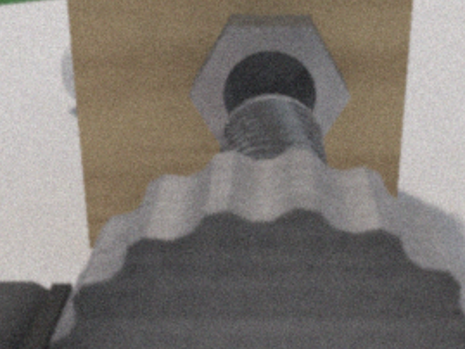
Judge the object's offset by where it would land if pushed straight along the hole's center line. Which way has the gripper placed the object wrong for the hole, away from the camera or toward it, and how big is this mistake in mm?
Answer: Away from the camera, 1 mm.

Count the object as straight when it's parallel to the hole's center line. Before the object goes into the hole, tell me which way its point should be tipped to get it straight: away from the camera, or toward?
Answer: Away

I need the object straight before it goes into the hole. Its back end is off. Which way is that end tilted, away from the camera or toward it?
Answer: Away from the camera.

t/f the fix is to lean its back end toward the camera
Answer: true
